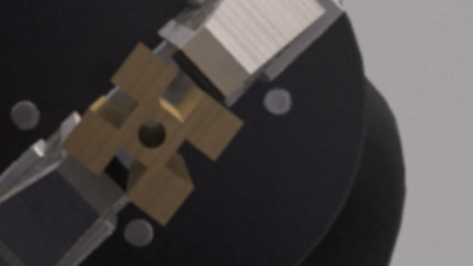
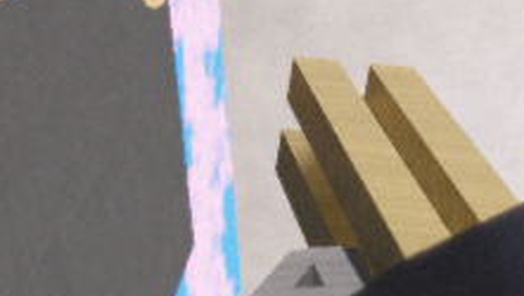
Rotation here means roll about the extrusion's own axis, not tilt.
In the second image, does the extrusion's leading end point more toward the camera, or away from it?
away
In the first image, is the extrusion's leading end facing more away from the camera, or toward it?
toward
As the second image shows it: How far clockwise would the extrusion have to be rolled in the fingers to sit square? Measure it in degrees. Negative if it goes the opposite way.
-9
